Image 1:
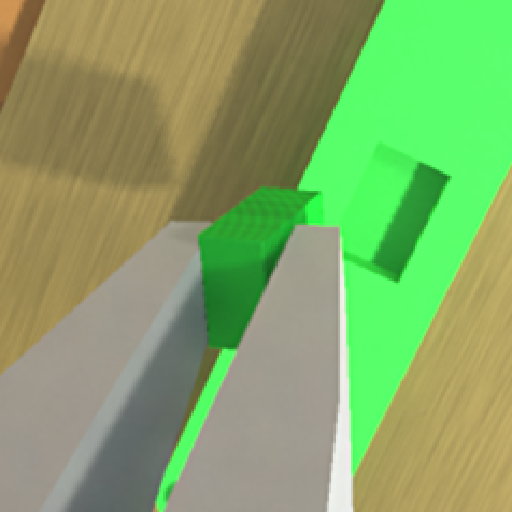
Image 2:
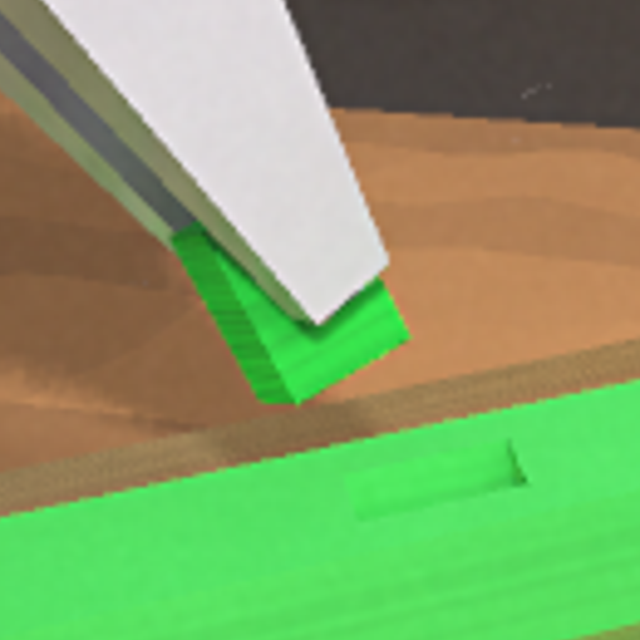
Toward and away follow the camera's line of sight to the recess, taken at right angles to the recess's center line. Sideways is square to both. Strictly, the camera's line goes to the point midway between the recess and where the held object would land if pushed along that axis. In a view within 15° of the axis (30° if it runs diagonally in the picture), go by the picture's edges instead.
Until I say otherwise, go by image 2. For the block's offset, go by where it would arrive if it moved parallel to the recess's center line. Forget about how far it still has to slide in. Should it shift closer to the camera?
Yes
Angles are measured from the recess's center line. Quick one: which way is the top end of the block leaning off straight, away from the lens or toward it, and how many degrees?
Away from the lens, 11°
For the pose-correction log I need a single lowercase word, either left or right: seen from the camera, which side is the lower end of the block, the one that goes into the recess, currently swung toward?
right
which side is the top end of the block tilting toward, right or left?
left
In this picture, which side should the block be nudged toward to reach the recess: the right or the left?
It should be nudged toward the right.
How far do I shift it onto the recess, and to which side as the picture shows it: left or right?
7.5 mm to the right
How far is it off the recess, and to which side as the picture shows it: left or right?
7.5 mm to the left
